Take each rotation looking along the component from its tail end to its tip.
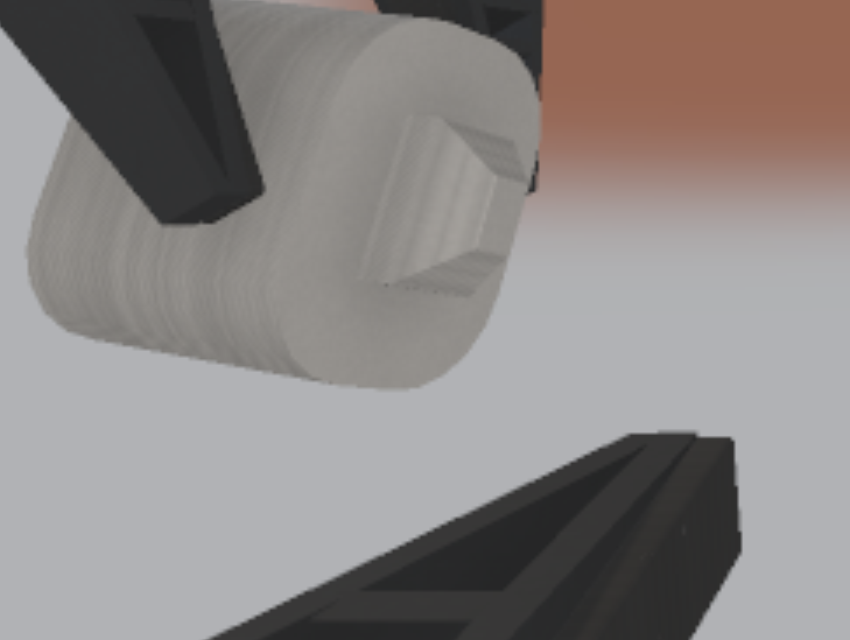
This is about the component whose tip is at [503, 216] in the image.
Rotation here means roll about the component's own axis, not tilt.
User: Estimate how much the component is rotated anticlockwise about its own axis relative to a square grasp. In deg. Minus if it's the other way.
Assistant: 11
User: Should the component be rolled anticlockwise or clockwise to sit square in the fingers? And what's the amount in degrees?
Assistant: 11° clockwise
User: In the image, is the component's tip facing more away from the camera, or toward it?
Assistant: Toward
